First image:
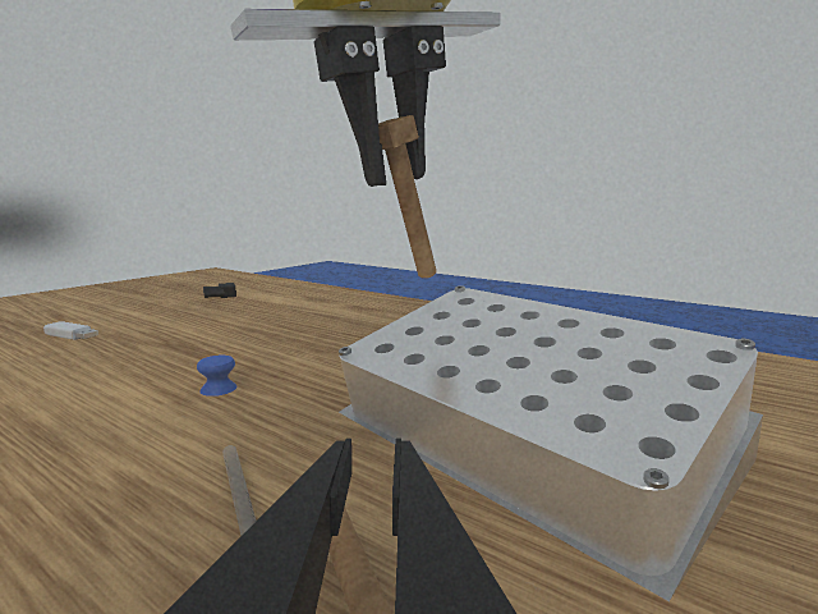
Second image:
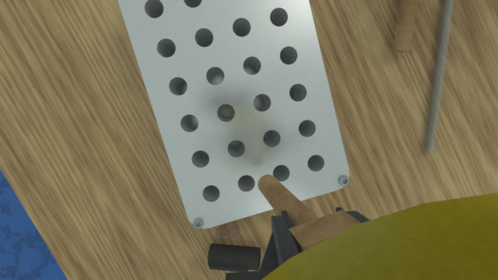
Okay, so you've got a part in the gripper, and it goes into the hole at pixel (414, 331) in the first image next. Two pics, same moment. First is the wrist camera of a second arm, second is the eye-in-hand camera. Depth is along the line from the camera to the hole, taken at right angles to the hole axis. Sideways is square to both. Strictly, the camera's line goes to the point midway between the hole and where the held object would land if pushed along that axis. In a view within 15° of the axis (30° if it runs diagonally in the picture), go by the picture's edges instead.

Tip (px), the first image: (428, 275)
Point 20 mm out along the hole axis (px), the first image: (408, 298)
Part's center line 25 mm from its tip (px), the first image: (416, 232)
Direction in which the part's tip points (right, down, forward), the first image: [0.25, 0.87, 0.42]
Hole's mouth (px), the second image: (281, 173)
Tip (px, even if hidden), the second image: (266, 183)
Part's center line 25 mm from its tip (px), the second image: (280, 198)
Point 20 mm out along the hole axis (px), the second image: (287, 181)
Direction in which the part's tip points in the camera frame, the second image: [-0.17, -0.11, 0.98]
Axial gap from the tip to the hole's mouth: 30.0 mm
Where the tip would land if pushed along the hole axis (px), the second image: (261, 170)
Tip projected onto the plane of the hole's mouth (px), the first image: (435, 324)
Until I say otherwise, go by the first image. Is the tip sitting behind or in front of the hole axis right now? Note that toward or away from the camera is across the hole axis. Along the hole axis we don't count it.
Behind
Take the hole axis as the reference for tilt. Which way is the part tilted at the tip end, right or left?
Right
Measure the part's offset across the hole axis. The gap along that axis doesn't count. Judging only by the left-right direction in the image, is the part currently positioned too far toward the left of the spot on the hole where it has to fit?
No
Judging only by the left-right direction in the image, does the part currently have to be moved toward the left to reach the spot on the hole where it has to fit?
Yes
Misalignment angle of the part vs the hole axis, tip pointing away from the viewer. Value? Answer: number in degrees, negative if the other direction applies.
3
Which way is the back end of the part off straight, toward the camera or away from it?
Toward the camera, by 3°.
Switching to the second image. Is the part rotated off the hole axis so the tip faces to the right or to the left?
Left
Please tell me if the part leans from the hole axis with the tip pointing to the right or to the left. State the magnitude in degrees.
6° left
